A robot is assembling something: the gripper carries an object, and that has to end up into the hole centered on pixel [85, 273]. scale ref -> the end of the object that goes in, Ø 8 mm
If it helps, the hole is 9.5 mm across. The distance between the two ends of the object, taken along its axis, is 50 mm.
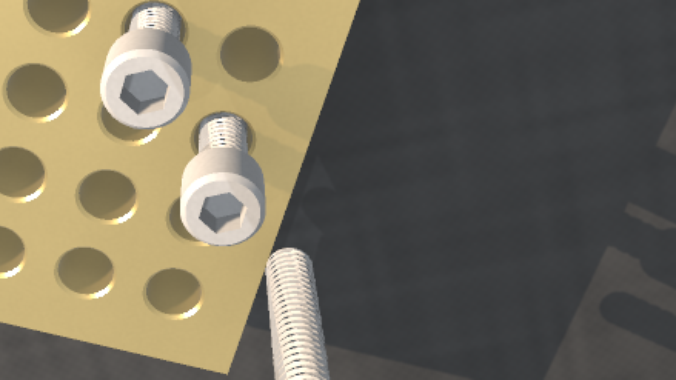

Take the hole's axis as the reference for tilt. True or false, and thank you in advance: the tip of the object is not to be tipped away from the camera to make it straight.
True
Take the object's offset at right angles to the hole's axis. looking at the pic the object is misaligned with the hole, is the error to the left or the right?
to the right
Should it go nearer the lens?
No
